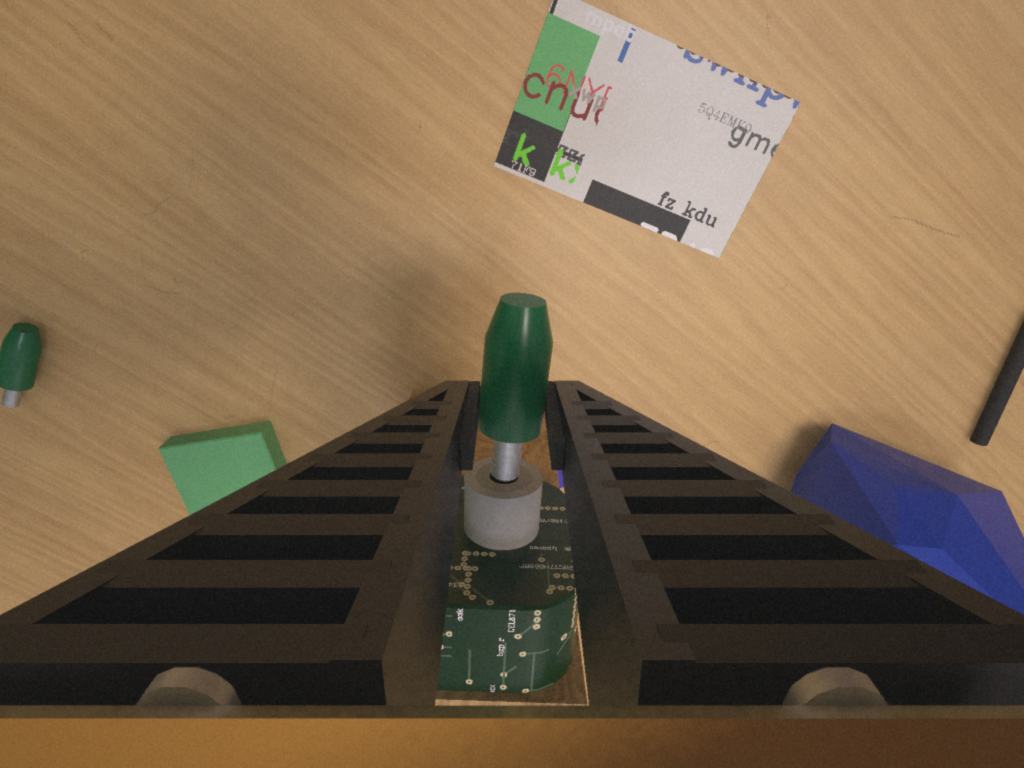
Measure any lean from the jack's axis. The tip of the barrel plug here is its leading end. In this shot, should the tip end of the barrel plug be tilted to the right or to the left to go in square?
It should be tilted to the right.

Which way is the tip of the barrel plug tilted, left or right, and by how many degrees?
Left, 3 degrees

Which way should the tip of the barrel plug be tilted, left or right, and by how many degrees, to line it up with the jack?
Right, 3 degrees

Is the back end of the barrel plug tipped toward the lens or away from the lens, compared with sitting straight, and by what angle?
Toward the lens, 2°

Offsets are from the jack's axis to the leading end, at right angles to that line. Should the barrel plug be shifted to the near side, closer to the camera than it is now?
No

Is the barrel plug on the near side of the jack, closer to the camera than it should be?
Yes
